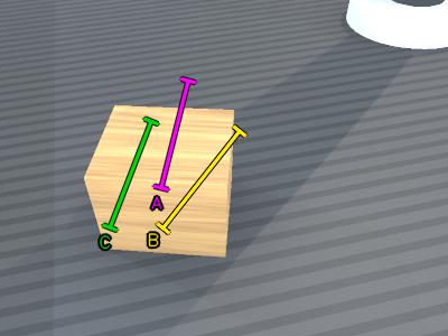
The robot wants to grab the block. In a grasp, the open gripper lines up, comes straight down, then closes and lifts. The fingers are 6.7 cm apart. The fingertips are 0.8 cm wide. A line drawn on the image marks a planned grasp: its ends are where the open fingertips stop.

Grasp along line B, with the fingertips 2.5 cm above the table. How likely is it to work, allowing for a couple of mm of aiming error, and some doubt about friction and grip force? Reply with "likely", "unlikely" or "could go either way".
likely
